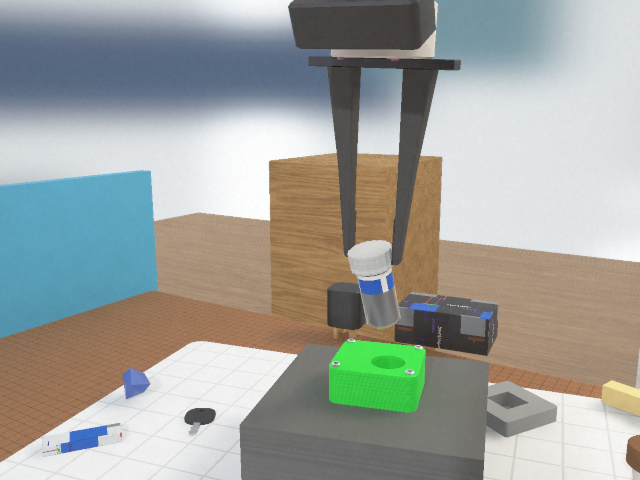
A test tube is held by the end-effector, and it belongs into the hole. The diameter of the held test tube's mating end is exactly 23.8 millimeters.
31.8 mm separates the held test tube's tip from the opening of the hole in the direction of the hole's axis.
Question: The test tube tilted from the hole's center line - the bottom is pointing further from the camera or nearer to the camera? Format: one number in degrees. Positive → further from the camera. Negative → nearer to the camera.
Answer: 10

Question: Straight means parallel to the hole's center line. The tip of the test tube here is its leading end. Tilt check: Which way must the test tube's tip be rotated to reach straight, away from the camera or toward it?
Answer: The tip must be rotated 10° toward the camera.

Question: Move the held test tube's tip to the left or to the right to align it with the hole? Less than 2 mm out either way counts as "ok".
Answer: right
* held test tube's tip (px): [383, 320]
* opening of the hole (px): [387, 361]
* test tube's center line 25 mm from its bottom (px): [377, 288]
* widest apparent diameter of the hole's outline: 34 px
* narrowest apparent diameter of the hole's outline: 14 px
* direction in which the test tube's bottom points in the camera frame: [0.21, 0.91, 0.35]
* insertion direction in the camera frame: [0.00, 0.98, 0.20]
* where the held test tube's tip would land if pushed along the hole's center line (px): [383, 363]
